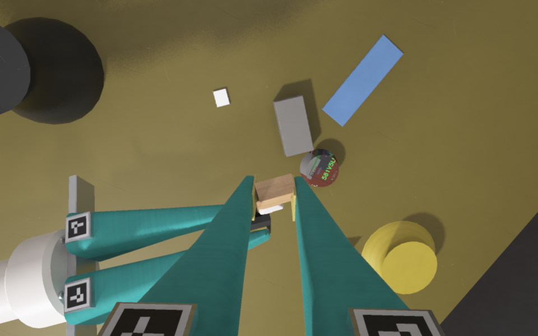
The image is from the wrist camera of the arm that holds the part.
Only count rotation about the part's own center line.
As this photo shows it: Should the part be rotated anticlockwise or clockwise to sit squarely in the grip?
clockwise

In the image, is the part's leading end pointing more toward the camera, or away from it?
away
